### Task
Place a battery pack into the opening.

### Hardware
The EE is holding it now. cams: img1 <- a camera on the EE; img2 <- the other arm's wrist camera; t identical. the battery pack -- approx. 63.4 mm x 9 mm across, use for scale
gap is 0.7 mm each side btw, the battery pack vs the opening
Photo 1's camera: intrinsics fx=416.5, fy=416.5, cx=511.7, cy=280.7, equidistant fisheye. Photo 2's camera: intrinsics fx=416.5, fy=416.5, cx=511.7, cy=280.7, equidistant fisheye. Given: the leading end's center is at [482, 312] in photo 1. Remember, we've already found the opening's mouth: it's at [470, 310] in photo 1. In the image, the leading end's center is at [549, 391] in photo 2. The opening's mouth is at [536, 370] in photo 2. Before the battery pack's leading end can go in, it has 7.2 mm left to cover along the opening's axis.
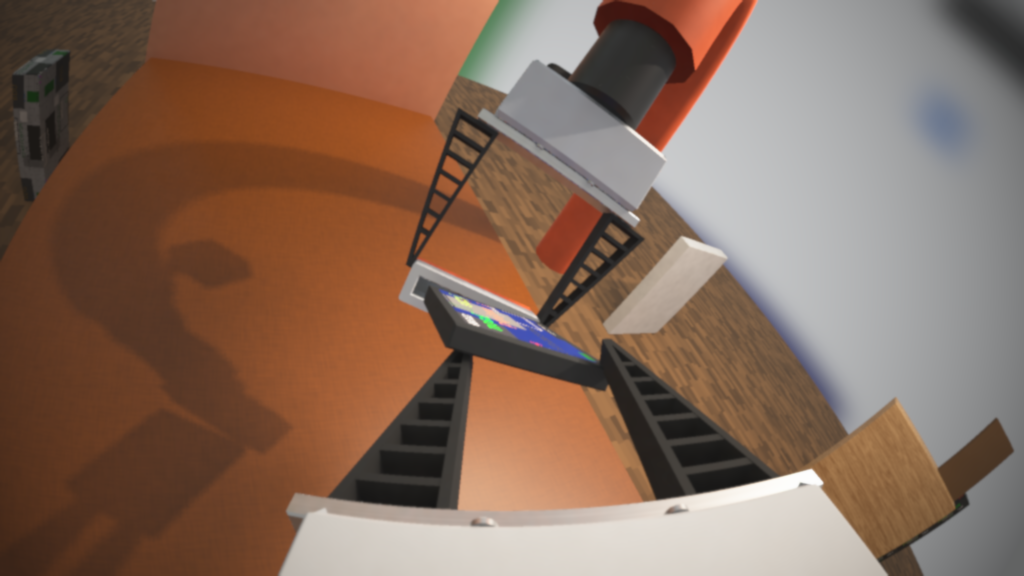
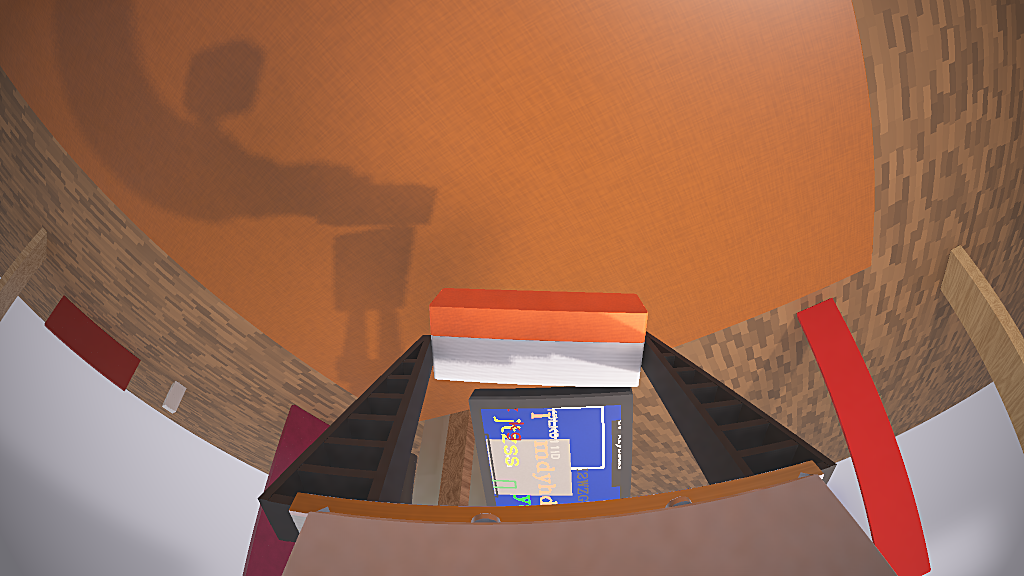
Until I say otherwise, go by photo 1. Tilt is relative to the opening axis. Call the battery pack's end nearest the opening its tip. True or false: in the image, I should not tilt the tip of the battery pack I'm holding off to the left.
True
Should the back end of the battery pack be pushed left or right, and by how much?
Left, 8°
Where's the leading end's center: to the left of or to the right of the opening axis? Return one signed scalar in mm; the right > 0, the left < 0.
6.3
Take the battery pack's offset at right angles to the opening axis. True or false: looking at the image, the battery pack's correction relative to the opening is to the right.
False
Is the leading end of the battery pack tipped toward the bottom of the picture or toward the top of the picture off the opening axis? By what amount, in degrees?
2° down
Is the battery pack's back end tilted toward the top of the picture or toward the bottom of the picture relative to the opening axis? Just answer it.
up
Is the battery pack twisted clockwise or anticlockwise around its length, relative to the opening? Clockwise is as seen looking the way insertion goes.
anticlockwise
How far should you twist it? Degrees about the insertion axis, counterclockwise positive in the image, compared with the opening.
-5
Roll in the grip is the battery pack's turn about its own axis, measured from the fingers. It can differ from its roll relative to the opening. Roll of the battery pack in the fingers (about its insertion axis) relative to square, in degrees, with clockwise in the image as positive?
21°
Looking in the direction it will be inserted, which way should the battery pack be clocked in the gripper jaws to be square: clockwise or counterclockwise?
Counterclockwise
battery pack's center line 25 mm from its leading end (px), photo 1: [494, 322]
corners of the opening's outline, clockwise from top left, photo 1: [419, 276], [526, 325], [518, 341], [411, 293]
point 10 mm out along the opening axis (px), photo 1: [471, 314]
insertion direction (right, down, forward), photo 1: [-0.15, -0.17, 0.97]
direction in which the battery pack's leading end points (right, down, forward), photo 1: [-0.29, -0.13, 0.95]
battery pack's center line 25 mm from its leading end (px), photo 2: [553, 444]
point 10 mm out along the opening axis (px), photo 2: [535, 392]
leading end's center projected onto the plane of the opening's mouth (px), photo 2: [550, 375]
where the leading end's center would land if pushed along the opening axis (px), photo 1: [481, 308]
